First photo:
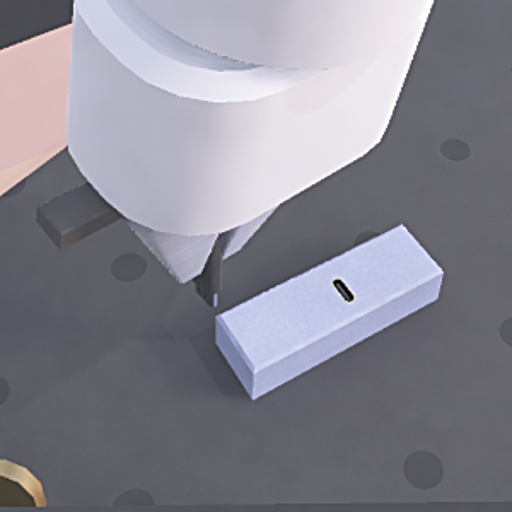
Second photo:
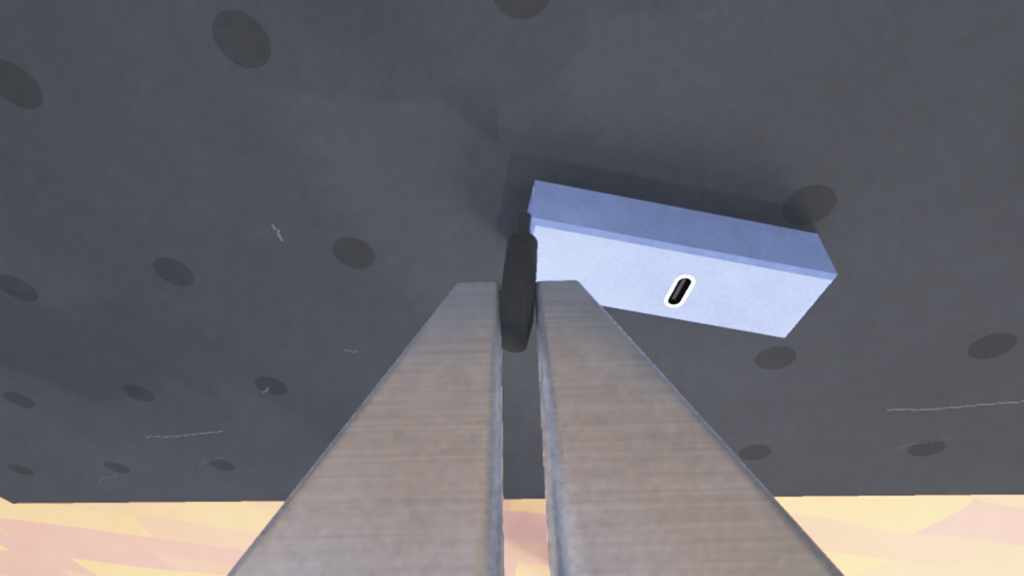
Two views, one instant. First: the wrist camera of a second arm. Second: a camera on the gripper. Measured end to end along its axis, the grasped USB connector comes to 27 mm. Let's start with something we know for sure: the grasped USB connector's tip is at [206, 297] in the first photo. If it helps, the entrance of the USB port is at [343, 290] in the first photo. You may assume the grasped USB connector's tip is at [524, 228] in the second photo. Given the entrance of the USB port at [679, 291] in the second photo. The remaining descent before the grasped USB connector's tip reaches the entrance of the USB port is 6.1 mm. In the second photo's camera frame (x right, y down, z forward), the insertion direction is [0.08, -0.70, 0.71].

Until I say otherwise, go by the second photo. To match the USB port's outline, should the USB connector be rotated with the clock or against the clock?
with
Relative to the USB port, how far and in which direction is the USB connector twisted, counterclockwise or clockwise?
It's twisted 10° counterclockwise.
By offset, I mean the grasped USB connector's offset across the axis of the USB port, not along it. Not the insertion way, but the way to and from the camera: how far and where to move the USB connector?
26.1 mm farther from the camera
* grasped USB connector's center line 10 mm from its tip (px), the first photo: [205, 275]
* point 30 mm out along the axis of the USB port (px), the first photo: [351, 225]
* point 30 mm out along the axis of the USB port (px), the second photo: [701, 407]
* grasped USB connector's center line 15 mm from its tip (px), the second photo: [519, 283]
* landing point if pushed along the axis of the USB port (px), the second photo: [526, 209]
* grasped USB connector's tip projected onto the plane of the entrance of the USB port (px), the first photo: [206, 310]
